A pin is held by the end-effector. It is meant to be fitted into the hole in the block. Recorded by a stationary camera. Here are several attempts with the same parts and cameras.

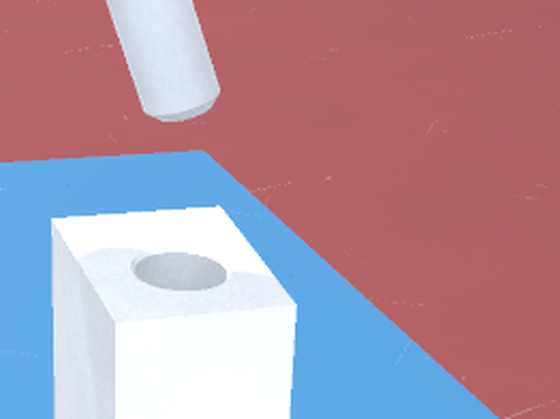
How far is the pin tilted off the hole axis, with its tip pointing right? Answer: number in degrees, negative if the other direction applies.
19.2
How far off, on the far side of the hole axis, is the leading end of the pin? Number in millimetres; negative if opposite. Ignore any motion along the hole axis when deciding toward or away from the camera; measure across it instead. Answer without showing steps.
-4.0

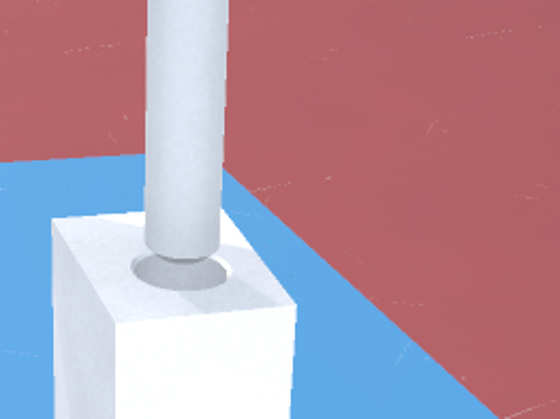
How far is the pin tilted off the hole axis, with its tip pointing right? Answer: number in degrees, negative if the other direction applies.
0.0
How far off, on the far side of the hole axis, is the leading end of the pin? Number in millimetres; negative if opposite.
0.0
